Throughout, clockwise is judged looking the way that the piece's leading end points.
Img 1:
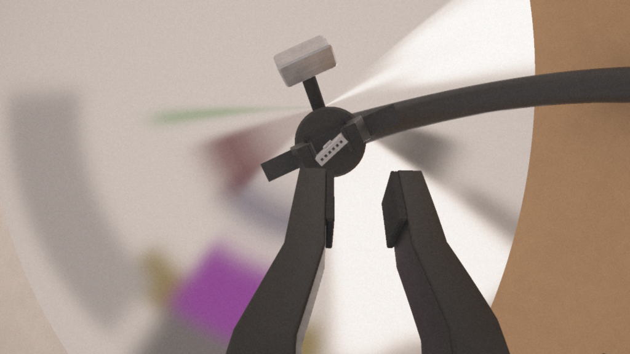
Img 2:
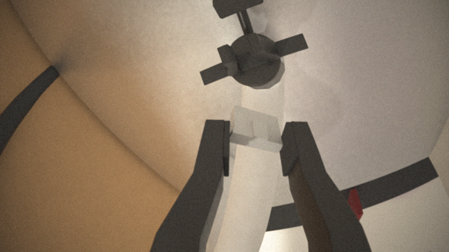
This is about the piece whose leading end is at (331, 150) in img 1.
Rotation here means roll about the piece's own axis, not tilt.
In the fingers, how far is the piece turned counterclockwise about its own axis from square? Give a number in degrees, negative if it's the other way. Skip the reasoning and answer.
-18.6
